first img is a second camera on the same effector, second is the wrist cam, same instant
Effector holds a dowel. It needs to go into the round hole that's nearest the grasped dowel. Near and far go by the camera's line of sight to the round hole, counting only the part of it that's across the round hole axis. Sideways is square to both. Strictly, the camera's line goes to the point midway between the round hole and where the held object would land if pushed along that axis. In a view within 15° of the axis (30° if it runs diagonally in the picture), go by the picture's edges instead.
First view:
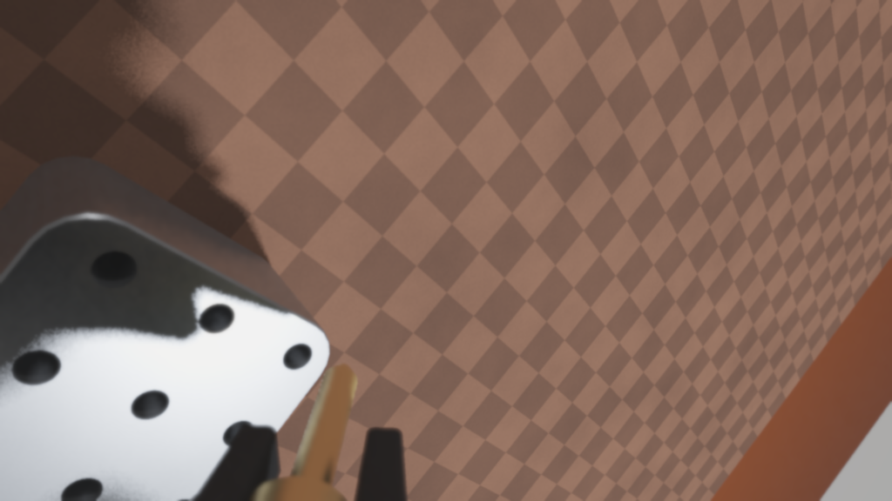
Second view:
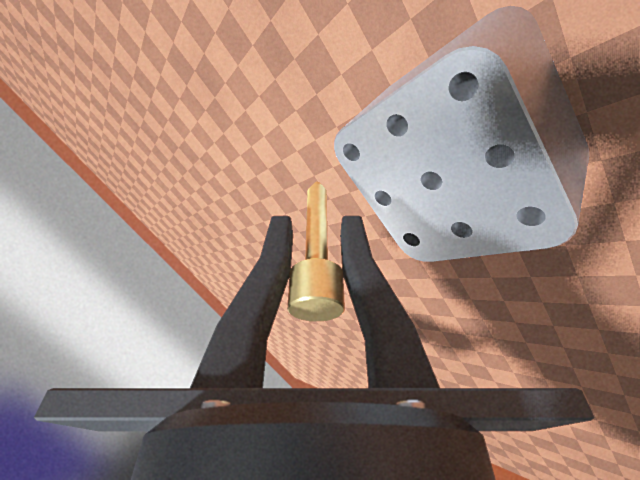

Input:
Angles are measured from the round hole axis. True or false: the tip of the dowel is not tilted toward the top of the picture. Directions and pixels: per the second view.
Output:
False

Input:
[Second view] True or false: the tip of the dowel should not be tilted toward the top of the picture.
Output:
True

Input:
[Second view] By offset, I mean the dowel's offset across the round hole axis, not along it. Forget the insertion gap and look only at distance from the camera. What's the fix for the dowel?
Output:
Move it toward the camera.

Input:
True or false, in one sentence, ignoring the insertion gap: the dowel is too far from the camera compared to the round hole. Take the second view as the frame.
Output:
True, it is too far from the camera.

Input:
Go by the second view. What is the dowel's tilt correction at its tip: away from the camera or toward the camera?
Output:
The tip needs 18° toward the camera.

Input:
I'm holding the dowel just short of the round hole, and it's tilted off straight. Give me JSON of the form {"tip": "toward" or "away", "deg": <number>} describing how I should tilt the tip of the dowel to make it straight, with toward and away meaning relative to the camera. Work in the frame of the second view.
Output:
{"tip": "toward", "deg": 18}

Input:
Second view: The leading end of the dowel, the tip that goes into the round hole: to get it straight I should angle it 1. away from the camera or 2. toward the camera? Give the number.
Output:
2
